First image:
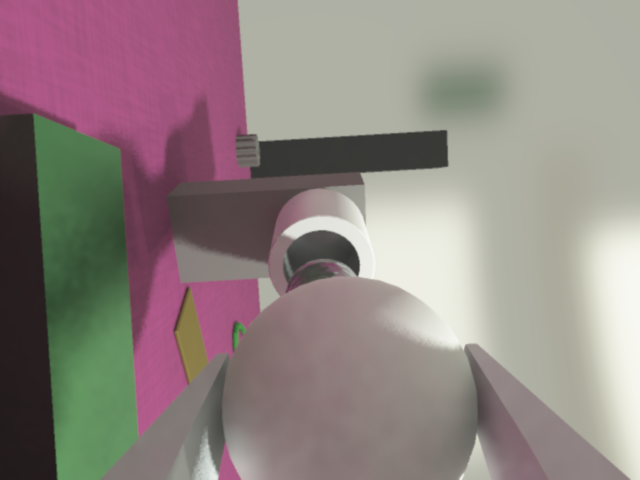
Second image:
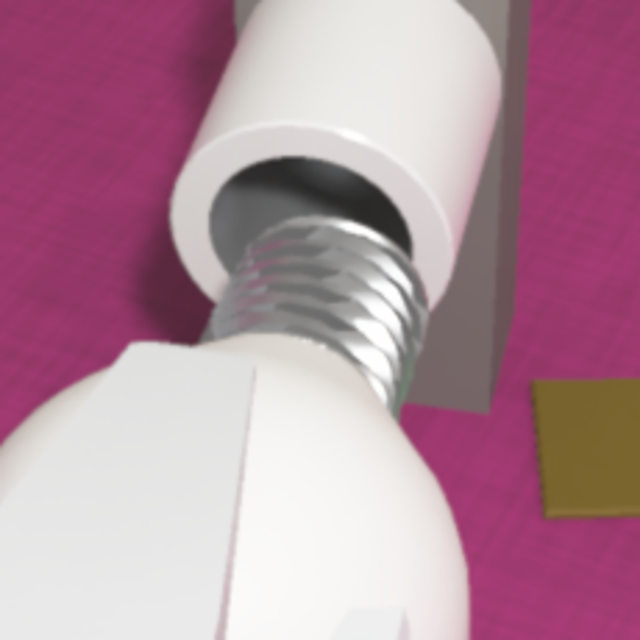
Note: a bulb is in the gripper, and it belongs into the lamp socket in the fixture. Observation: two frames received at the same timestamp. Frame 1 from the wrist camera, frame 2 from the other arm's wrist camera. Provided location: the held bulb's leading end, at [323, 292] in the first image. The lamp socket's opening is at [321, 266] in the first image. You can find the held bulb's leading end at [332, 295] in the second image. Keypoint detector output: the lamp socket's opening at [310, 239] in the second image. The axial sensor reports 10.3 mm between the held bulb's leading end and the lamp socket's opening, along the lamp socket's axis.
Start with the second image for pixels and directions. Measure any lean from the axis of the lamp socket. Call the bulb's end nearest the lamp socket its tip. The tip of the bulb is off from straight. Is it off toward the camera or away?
away
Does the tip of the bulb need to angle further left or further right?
Further left
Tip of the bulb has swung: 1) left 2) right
2
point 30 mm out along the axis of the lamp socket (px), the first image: [323, 305]
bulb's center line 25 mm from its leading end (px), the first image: [331, 328]
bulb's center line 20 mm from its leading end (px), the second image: [294, 392]
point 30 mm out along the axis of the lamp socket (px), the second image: [254, 395]
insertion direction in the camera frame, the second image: [0.14, -0.56, 0.81]
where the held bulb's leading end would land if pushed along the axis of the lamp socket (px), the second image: [350, 244]
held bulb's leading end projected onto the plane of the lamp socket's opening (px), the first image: [322, 280]
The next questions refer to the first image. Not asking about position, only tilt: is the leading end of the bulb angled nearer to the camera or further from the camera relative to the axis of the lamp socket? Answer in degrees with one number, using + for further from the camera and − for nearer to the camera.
0.9
